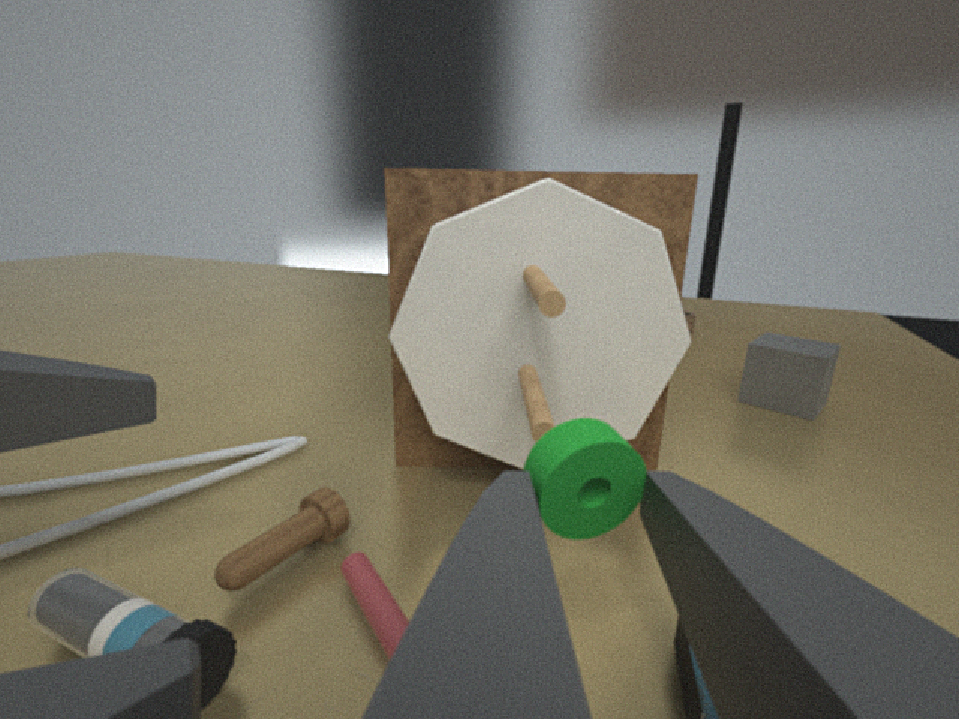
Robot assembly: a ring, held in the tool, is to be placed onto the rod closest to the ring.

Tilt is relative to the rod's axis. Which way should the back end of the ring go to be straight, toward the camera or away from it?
Toward the camera, by 10°.

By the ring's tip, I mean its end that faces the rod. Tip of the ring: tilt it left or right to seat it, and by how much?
Right by 13°

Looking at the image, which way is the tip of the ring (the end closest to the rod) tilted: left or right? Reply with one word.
left

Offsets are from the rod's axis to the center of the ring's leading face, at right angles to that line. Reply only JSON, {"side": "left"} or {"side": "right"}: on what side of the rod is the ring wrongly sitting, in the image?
{"side": "right"}

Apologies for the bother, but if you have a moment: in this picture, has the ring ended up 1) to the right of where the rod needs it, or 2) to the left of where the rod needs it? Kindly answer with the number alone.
1

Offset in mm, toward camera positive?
-1.6 mm

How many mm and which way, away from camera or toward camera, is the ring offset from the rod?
1.6 mm away from the camera.

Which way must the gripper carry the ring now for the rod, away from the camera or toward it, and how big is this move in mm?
Toward the camera, 1.6 mm.
